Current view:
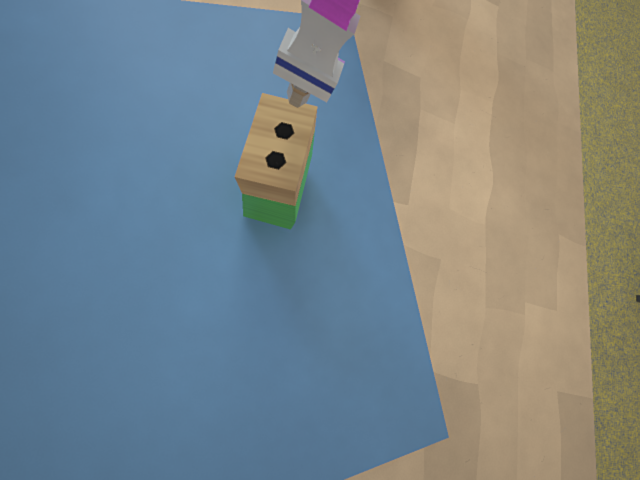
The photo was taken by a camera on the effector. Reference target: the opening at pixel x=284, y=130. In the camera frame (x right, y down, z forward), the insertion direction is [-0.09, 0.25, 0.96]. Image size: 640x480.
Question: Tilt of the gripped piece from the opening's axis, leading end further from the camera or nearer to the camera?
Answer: further
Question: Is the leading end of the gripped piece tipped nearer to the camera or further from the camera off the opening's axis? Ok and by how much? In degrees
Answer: 3.6 degrees further
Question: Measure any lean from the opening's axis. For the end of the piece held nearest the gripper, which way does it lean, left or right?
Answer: right
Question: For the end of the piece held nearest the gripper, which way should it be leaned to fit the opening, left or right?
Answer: left
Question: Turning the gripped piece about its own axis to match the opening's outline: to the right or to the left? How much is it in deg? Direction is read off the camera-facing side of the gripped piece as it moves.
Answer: 4.1 degrees right
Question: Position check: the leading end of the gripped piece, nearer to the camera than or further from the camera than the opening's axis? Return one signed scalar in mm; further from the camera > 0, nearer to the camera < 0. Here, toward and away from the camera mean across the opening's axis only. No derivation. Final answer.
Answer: 11
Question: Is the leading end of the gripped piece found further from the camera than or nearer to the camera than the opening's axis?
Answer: further
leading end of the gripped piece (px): (295, 100)
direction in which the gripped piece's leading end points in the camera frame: [-0.34, 0.19, 0.92]
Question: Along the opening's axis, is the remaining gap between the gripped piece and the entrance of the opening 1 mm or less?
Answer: no
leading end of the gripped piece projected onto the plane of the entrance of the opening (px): (295, 113)
